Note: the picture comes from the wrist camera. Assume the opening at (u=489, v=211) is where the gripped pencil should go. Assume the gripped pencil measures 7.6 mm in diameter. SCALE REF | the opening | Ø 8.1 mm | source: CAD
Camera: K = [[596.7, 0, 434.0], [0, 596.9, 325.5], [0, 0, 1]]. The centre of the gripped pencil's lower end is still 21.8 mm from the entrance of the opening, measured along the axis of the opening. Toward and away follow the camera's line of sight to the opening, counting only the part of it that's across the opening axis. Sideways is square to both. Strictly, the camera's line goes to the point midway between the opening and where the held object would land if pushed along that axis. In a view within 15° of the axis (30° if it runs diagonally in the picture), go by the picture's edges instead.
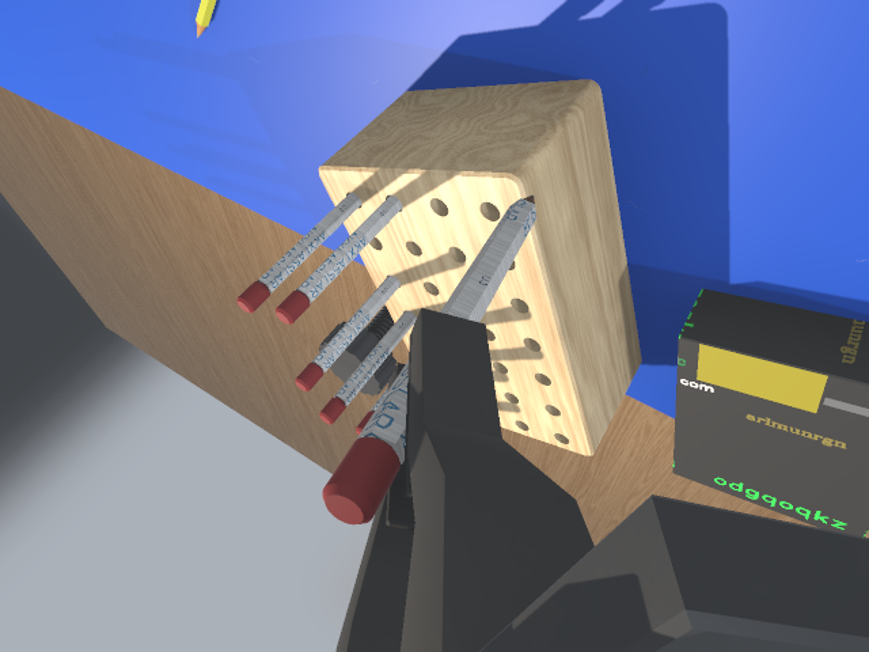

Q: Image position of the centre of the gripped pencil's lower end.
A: (532, 196)
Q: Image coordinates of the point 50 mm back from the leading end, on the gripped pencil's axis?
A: (476, 289)
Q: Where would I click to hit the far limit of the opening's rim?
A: (485, 217)
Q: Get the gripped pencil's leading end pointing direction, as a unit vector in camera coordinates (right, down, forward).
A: [0.35, -0.55, 0.76]
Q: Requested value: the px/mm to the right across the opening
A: 2.9
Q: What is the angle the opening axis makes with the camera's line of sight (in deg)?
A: 49.1 degrees
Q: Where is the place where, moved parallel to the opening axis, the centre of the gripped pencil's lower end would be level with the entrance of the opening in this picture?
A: (567, 152)
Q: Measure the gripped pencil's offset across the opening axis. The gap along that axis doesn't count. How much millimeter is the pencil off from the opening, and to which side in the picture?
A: 7.0 mm to the right
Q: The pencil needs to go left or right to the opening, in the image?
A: Left
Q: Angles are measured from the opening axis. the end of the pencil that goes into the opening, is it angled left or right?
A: left
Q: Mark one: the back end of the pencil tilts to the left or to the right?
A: right
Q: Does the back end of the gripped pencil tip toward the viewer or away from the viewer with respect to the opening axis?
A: toward
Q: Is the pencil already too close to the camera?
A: Yes
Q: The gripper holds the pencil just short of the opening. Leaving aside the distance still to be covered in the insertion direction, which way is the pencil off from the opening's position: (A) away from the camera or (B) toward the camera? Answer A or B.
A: B
